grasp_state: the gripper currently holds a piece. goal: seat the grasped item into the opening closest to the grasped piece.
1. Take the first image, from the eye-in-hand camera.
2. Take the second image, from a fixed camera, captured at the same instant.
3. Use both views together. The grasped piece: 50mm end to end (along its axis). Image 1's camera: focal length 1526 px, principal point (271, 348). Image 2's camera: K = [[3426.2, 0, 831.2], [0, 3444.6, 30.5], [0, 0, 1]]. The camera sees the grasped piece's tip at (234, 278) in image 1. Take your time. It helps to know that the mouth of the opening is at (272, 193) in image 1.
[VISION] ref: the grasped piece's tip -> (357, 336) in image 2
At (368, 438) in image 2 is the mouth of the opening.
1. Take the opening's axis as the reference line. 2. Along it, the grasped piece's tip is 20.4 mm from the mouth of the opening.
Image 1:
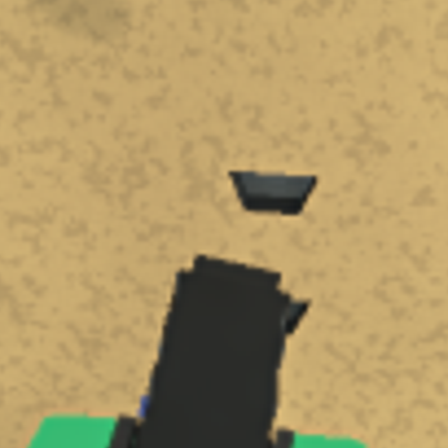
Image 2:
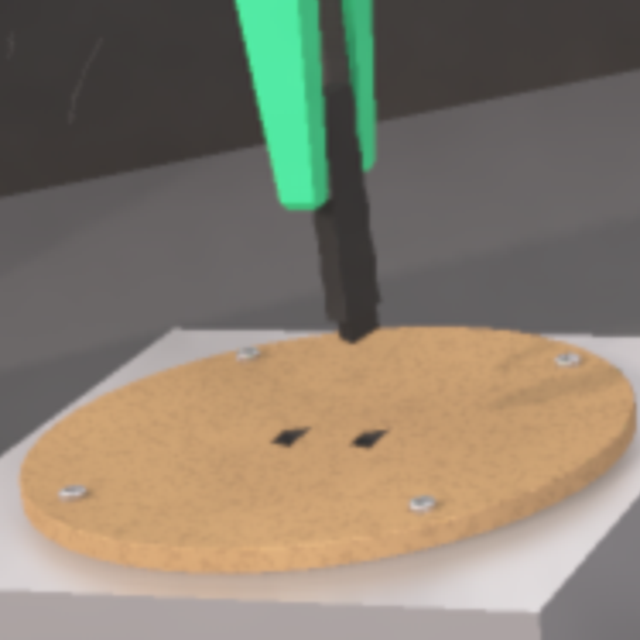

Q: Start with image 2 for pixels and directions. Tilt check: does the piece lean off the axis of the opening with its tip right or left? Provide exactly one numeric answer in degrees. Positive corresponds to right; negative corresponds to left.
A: 1

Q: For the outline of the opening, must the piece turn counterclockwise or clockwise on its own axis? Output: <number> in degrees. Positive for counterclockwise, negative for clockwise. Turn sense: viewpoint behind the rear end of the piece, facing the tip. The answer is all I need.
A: 10

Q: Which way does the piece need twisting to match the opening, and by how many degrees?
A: Counterclockwise, 10°

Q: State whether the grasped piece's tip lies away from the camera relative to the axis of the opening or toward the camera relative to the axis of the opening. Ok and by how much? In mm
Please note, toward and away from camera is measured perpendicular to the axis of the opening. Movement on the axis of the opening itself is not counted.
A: Away, 2.6 mm
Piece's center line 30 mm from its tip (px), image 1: (205, 432)
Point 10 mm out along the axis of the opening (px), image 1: (265, 230)
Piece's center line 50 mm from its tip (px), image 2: (325, 91)
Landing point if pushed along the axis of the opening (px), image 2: (369, 434)
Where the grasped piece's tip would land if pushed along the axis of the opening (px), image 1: (252, 198)
